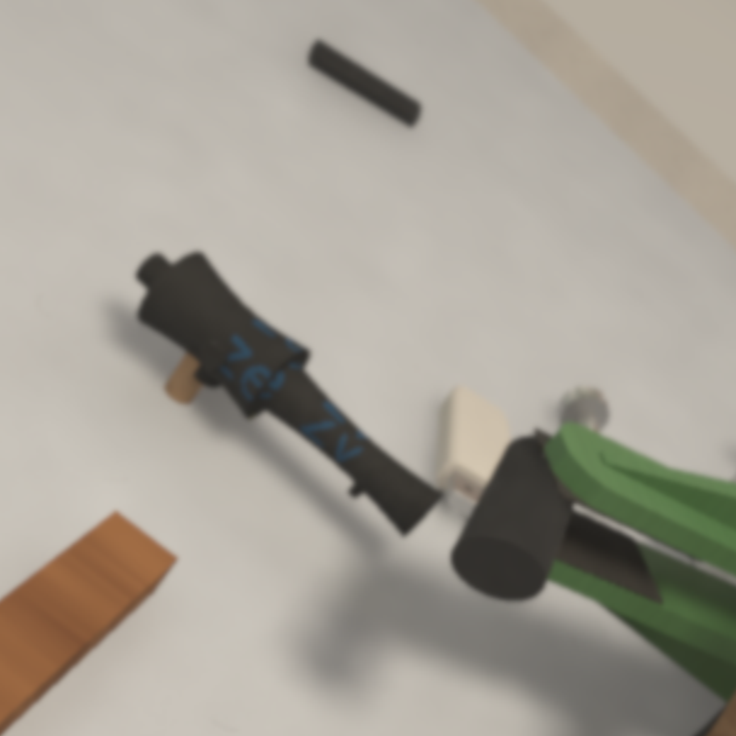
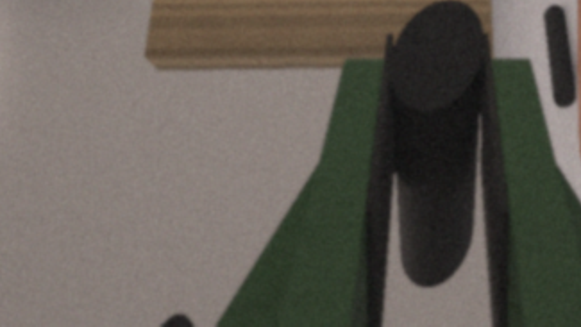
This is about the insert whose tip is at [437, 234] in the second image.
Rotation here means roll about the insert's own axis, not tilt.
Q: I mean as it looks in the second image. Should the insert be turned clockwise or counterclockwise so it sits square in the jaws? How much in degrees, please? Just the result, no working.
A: 19 degrees counterclockwise
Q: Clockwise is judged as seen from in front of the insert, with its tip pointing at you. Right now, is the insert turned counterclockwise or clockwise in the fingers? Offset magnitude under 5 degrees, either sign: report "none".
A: counterclockwise
